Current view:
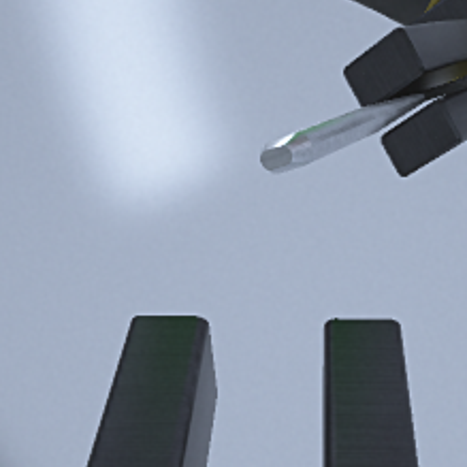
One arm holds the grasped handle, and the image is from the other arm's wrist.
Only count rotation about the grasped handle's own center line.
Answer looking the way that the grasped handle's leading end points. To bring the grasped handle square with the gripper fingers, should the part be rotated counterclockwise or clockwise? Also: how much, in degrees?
Clockwise, 14 degrees
